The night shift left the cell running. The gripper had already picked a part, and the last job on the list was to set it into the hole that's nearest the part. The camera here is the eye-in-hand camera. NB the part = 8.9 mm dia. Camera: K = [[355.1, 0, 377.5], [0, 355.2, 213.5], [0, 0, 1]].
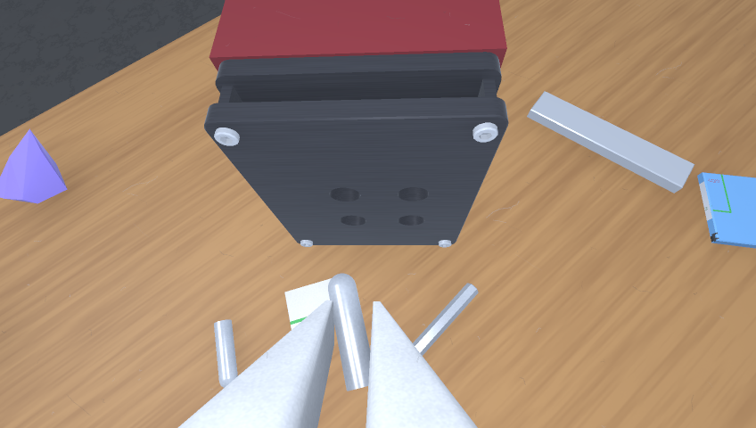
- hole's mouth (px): (344, 194)
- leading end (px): (339, 274)
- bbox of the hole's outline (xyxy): [329, 187, 360, 201]
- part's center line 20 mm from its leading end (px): (352, 338)
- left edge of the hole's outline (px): (329, 193)
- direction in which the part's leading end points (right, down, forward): [-0.24, -0.89, 0.39]
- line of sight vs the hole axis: 64°
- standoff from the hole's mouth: 28.7 mm
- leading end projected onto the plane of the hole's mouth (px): (344, 194)

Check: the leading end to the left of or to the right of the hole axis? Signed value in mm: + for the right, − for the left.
-0.1

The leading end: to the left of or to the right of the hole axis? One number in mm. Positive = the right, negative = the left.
-0.1

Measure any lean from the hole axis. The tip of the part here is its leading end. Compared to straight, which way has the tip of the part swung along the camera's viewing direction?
Away from the camera

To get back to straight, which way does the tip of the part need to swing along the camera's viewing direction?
Toward the camera

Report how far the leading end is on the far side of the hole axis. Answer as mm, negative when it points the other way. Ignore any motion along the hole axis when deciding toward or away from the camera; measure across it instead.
-0.6

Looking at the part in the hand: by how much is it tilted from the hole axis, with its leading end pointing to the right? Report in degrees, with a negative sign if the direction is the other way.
-15

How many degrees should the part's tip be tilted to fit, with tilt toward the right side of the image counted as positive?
15°
